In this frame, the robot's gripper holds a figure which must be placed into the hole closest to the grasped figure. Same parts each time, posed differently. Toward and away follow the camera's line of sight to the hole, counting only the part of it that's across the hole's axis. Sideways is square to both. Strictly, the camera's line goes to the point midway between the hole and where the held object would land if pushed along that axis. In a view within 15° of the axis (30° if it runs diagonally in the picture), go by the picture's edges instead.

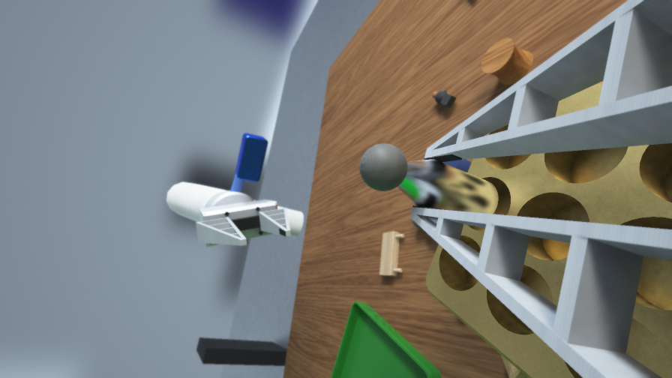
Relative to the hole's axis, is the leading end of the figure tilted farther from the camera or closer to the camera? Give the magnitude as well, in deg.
0°
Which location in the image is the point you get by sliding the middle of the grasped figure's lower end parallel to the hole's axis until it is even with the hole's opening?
(482, 203)
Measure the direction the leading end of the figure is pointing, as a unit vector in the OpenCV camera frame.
[0.87, 0.26, 0.41]
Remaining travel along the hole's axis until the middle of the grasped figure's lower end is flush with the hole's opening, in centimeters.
0.28 cm

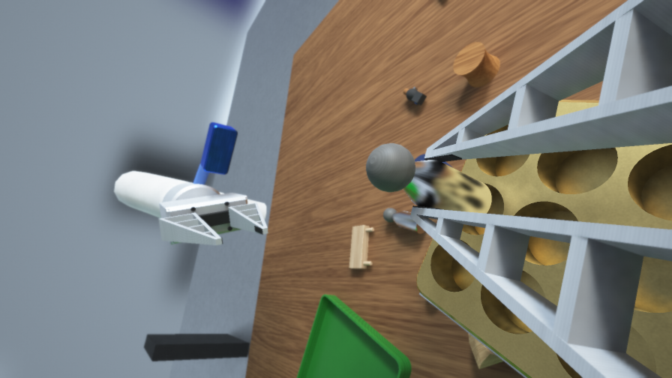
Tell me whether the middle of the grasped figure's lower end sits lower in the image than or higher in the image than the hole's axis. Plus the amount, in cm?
0.20 cm higher
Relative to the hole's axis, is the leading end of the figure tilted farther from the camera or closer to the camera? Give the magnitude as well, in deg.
0°
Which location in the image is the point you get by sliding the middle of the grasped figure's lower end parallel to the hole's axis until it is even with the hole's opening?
(477, 204)
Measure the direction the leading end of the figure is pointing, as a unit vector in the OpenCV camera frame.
[0.80, 0.26, 0.54]
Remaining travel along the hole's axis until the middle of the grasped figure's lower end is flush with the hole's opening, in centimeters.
0.54 cm

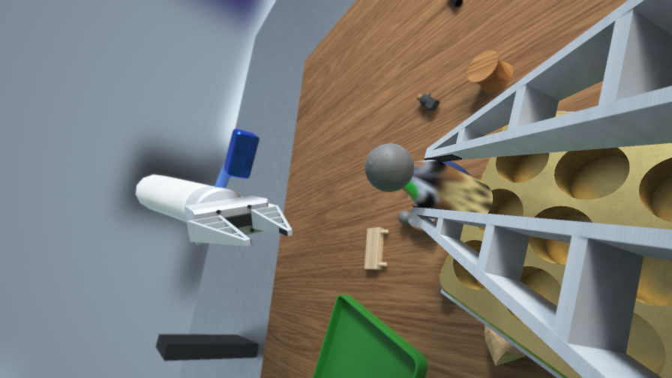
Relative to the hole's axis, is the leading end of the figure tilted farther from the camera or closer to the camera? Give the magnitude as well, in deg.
0°
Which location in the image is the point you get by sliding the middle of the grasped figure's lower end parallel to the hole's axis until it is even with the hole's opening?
(500, 213)
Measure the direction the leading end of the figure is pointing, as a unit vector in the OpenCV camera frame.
[0.82, 0.26, 0.52]
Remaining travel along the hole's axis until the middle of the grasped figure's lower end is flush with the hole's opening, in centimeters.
2.50 cm

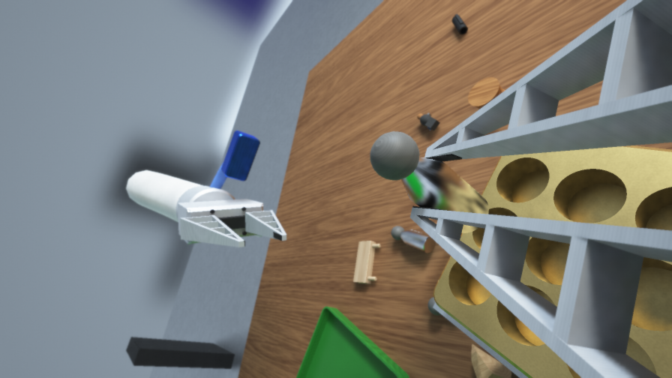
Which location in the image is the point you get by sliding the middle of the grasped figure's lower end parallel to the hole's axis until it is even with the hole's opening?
(499, 231)
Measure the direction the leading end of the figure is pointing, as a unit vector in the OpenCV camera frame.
[0.74, 0.44, 0.51]
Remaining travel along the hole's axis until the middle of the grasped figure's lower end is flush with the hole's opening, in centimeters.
3.02 cm

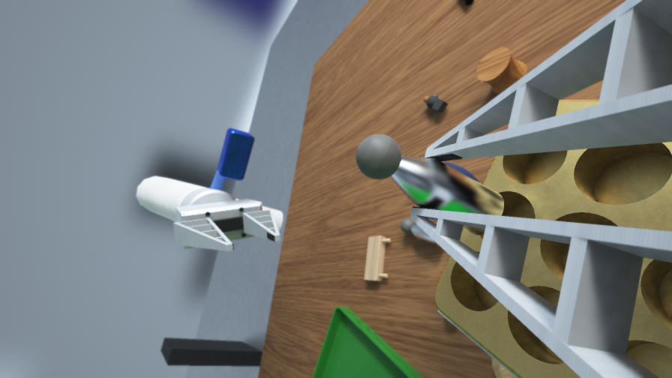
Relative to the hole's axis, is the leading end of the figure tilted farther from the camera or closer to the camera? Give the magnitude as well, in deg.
20° closer
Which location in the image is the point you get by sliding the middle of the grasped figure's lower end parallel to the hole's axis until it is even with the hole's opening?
(496, 218)
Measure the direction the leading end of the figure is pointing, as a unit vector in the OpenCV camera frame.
[0.88, 0.44, 0.16]
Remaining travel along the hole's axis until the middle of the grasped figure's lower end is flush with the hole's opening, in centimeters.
0.80 cm

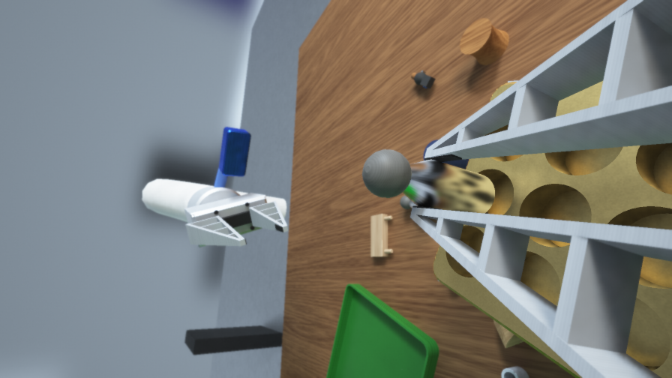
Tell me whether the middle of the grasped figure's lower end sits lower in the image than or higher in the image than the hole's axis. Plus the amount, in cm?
0.18 cm lower
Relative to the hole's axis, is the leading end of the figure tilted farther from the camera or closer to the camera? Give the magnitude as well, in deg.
0°
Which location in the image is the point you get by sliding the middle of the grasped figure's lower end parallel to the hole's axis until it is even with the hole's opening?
(487, 198)
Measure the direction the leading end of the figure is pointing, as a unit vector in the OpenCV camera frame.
[0.85, 0.16, 0.50]
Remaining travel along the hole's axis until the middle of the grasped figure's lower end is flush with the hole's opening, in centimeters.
0.98 cm
